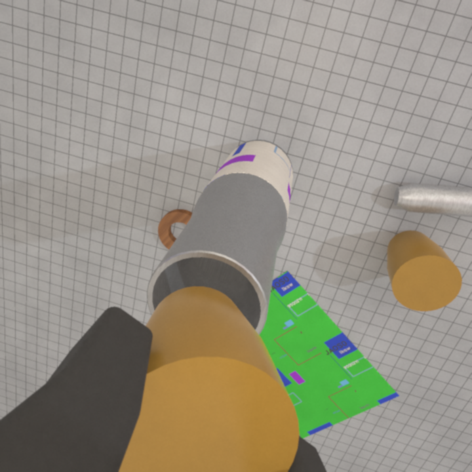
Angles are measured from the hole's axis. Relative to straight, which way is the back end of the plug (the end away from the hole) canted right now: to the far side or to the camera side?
Camera side

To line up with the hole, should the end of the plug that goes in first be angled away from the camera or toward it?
toward

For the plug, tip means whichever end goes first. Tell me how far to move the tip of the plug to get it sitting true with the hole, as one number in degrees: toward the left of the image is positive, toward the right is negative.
-12°
